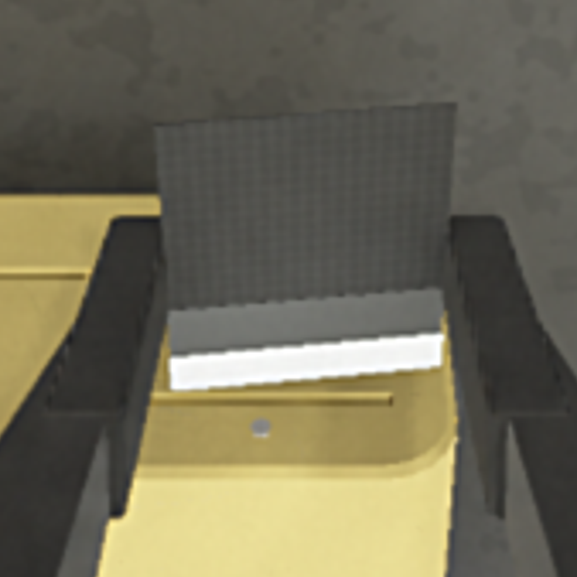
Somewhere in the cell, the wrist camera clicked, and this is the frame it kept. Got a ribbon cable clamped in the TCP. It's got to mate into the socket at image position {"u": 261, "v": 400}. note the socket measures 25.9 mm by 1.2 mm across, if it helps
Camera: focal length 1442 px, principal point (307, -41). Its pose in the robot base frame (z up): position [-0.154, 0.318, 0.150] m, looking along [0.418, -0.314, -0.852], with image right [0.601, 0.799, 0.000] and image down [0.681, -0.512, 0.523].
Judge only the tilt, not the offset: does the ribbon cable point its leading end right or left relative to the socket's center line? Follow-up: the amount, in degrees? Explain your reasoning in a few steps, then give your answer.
Leading end at (307, 375)
30 mm back along its center line: (307, 121)
If it were straight, that would be at (307, 121)
The difference has a component of 0.0 px right
At about 12.1 px/mm, that's 0.0 / 12.1 = 0.0 mm
Its rear end leans asin(0.0 / 30) = 0° that way
=> 0 degrees
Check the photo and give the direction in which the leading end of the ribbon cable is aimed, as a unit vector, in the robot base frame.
[0.80, -0.60, 0.00]
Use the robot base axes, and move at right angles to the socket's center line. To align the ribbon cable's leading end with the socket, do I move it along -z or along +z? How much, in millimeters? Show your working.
Move right ≈ -4.4 mm, along [0.60, 0.80, -0.02]
Move to the far side ≈ 6.8 mm, along [-0.01, -0.02, -1.00]
z: -4.4 × -0.02 + 6.8 × -1.0 = -6.7 mm
=> -z, 6.7 mm
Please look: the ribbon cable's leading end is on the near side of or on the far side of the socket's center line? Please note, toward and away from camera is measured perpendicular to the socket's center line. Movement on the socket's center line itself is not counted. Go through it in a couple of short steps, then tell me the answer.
Leading end at (307, 375), socket at (261, 400)
Gap along the axis ≈ 10.9 mm
Pushed straight in, it lands at (307, 454)
Its miss has a component of 55.1 px to the near side
Scale that way ≈ 8.04 px/mm
Offset = 55.1 / 8.04 = 6.9 mm
=> Near side
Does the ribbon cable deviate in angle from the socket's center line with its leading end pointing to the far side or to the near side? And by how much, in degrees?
0 degrees
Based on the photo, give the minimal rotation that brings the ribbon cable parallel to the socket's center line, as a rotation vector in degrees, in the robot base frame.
[0, 0, 0]
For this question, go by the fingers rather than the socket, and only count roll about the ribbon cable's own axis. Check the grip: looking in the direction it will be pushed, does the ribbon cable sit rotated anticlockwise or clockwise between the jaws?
It sits rotated anticlockwise between the jaws.
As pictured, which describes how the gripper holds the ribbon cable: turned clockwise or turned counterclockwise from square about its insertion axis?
It's held turned counterclockwise from square.
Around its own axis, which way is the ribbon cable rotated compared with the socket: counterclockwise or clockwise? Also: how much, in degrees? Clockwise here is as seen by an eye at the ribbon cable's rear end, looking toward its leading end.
Counterclockwise, 7 degrees
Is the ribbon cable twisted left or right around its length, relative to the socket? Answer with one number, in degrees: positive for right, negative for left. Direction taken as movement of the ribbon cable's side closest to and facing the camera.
7
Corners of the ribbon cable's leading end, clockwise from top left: (179, 385), (432, 362), (432, 365), (179, 389)
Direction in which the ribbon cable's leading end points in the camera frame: [0.00, 0.85, 0.52]
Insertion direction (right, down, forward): [0.00, 0.85, 0.52]
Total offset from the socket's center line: 8.2 mm
